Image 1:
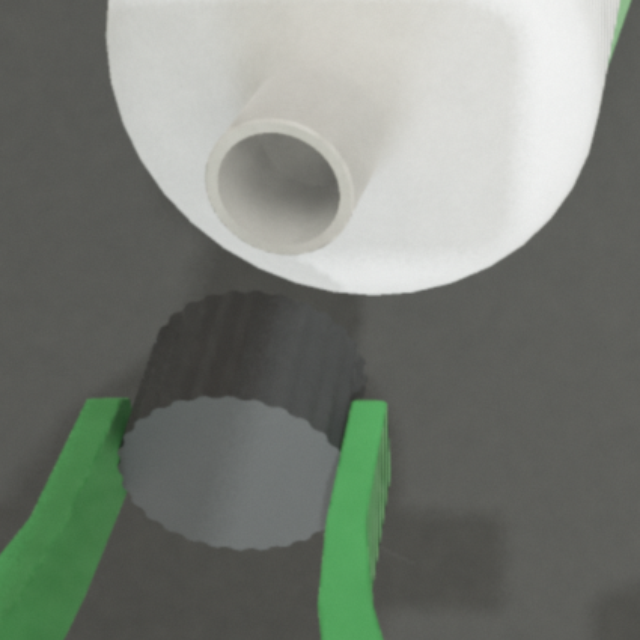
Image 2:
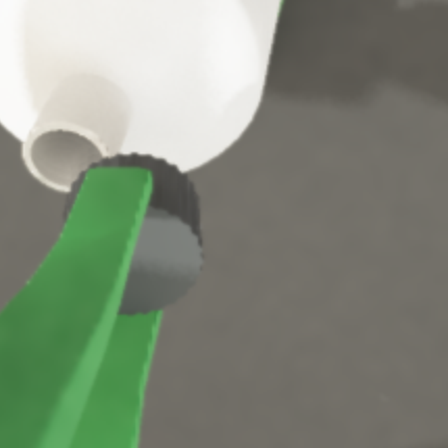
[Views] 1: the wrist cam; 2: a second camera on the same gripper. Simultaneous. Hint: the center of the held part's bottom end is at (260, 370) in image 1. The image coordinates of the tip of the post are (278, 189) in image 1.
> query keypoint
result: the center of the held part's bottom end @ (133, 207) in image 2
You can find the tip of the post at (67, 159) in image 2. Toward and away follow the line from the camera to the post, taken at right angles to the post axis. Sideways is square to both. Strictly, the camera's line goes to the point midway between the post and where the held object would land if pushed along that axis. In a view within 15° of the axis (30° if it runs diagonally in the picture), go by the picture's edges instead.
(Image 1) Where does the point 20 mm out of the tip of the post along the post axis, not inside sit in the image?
(217, 284)
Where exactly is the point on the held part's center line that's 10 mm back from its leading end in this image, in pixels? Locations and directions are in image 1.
(242, 445)
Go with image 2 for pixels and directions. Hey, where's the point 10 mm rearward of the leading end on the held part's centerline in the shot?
(131, 245)
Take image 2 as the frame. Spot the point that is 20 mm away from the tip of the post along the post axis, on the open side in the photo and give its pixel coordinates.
(29, 239)
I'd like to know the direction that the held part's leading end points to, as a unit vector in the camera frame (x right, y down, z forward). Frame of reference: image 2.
[-0.19, -0.51, 0.84]
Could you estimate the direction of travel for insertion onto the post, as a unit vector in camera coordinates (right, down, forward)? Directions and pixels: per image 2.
[0.02, -0.58, 0.81]
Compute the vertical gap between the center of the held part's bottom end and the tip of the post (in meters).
0.0118 m
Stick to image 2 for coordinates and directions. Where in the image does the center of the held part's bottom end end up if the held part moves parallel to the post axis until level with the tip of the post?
(149, 161)
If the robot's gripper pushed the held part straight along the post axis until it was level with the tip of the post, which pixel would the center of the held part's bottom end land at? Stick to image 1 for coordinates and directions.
(292, 310)
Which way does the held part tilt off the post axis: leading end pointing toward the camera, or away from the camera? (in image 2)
away
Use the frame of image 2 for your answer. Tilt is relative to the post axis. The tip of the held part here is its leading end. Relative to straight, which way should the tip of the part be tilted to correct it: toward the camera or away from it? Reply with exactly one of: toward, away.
toward
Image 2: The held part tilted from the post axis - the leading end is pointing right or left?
left
